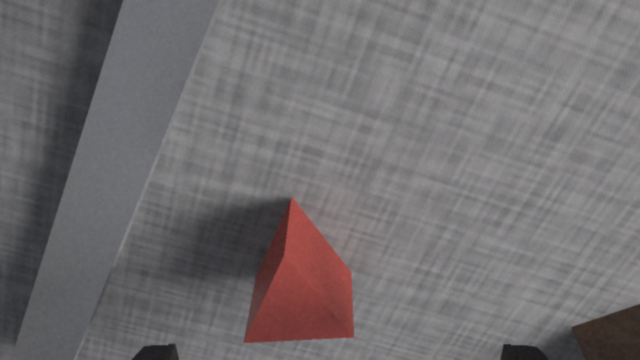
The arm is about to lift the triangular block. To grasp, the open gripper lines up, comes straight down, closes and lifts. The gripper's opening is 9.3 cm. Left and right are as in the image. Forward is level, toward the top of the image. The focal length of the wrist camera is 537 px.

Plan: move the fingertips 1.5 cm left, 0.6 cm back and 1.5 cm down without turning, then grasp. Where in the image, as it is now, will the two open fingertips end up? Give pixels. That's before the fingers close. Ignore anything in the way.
(147, 330) and (437, 330)

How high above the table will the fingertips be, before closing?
4.1 cm

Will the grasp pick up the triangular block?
No.

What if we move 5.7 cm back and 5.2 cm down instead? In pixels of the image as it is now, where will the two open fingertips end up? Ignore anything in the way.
(226, 349) and (444, 350)

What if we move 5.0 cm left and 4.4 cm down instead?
(71, 256) and (327, 255)

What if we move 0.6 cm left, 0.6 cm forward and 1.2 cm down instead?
(165, 308) and (472, 307)
